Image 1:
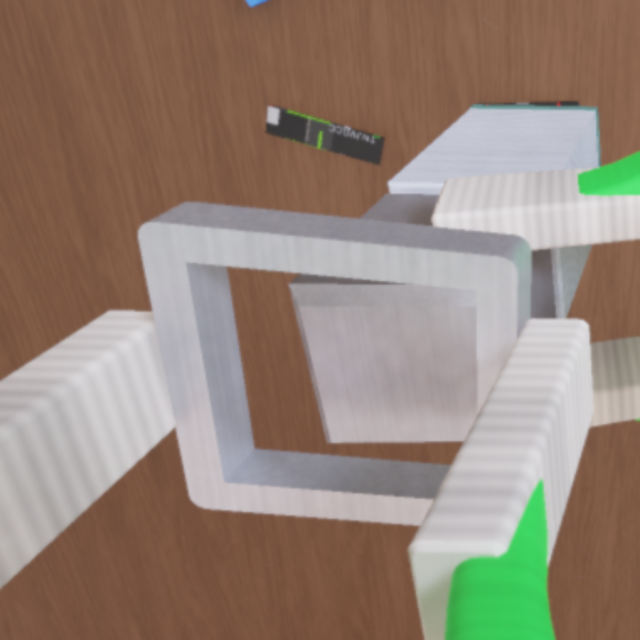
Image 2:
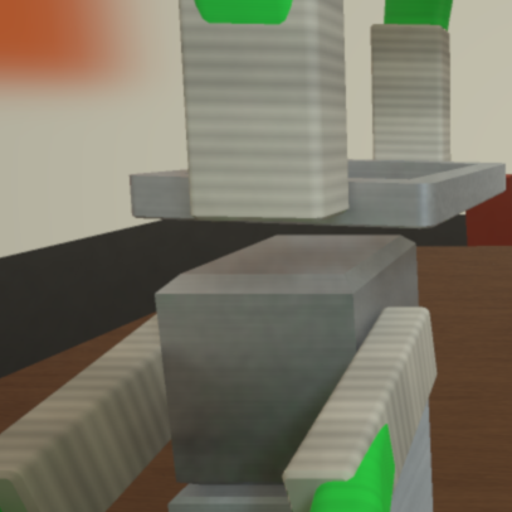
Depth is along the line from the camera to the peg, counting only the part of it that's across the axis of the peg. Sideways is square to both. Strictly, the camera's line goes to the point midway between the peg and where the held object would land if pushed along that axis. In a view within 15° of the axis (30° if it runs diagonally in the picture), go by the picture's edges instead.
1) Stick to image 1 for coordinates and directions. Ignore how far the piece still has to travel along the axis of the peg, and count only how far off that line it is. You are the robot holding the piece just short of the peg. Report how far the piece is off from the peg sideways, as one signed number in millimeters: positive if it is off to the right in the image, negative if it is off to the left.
-4.4 mm
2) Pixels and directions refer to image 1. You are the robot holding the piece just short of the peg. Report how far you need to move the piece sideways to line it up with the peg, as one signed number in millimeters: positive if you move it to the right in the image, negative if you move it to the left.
+4.4 mm
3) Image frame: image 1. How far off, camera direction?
7.9 mm too close to the camera.
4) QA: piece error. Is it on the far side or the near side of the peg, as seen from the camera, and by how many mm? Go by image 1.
Near side, 7.9 mm
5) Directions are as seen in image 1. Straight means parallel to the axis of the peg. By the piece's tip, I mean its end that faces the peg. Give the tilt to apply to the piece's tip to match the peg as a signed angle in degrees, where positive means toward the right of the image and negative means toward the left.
-2°
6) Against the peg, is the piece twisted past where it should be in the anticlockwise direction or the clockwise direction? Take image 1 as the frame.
clockwise
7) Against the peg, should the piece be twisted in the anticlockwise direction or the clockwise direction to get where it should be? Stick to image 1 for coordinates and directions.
anticlockwise
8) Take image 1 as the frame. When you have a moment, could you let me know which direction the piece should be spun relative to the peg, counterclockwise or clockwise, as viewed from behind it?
Counterclockwise
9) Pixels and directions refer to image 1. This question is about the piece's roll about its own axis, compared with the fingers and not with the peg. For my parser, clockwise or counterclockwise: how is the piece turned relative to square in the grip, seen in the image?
clockwise
